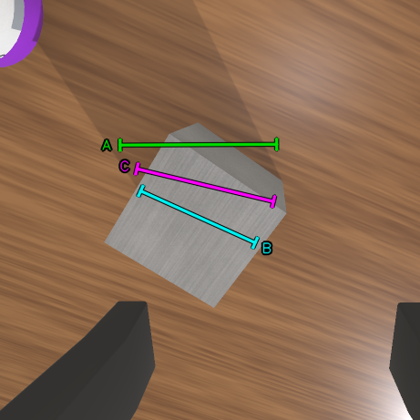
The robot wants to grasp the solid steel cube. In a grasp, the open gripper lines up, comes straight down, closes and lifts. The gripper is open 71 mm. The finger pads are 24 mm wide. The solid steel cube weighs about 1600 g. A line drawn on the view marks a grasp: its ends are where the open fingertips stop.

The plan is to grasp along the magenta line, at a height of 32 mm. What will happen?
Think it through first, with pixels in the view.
Open fingertips: (136, 168) and (273, 201)
Way in: a finger hits the solid steel cube at (269, 235).
Answer: A finger hits the solid steel cube on the way in.
